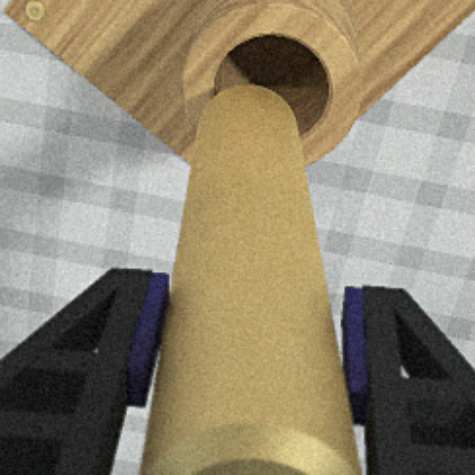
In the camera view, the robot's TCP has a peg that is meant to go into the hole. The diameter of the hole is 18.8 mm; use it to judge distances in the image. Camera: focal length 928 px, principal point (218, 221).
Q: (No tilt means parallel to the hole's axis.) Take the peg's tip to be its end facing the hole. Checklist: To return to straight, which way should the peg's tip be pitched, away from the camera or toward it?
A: The tip should be pitched 8° toward the camera.

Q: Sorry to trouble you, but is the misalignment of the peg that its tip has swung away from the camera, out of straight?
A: Yes

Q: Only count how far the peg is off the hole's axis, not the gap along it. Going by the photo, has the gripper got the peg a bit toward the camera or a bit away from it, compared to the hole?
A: A bit away from the camera, 3.9 mm.

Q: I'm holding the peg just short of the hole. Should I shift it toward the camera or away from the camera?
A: I should shift it toward the camera.

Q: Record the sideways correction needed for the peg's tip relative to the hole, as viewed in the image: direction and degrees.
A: Right, 3°

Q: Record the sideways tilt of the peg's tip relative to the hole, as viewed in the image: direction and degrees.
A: Left, 3°

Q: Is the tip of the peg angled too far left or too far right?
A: Too far left

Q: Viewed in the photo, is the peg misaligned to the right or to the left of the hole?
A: Left

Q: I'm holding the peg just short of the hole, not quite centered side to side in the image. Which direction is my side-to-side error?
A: Leftward.

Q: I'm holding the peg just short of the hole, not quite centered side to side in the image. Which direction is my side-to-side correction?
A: Rightward.
